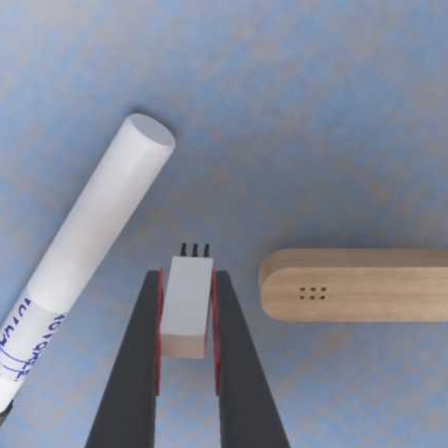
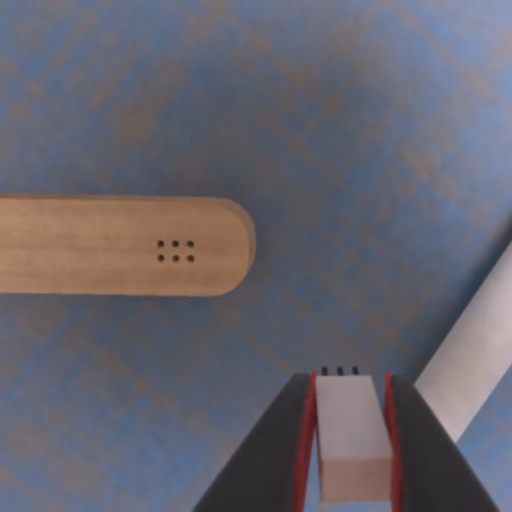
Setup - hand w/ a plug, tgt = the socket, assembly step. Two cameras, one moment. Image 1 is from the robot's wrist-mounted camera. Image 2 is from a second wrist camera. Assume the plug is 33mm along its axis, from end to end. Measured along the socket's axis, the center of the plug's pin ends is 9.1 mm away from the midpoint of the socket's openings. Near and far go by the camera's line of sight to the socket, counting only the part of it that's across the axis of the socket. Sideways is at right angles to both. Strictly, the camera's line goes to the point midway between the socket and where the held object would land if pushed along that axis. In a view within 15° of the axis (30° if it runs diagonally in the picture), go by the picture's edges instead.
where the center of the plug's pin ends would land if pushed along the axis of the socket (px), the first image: (195, 228)
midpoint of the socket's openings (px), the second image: (175, 251)
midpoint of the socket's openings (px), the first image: (312, 293)
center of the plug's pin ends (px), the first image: (195, 249)
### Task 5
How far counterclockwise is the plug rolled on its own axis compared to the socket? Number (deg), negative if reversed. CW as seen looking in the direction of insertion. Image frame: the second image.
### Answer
0
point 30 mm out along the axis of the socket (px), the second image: (114, 296)
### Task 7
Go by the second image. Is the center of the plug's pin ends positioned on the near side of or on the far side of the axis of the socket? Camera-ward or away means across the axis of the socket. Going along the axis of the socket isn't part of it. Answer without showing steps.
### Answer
far side
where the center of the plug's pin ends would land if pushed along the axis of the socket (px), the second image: (340, 357)
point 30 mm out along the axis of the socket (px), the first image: (330, 375)
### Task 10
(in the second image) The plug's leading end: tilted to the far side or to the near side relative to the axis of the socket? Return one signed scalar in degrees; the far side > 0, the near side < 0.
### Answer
2
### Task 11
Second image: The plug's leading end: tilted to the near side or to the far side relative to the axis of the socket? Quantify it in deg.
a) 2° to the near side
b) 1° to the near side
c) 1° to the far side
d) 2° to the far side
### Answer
d
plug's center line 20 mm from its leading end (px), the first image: (188, 303)
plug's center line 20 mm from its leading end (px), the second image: (348, 430)
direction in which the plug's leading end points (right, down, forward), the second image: [-0.11, -0.18, 0.98]
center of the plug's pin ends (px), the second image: (339, 376)
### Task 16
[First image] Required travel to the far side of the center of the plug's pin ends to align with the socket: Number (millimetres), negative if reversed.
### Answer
22.9
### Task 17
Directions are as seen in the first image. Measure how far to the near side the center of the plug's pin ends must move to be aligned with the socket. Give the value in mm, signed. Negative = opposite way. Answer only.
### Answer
-22.9
